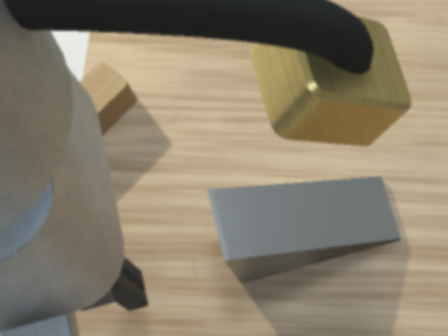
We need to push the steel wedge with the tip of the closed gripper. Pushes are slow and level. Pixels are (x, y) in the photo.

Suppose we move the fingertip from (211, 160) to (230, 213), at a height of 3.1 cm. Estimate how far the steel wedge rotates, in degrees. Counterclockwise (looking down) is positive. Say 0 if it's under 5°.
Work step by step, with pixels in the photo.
In the photo, it goes mostly down.
The center of mass is at (287, 227). Projected to the push's height, it's at (281, 212).
The push's line passes left of the center of mass.
Pushing down, left of the center of mass, turns it counterclockwise.
Answer: 21
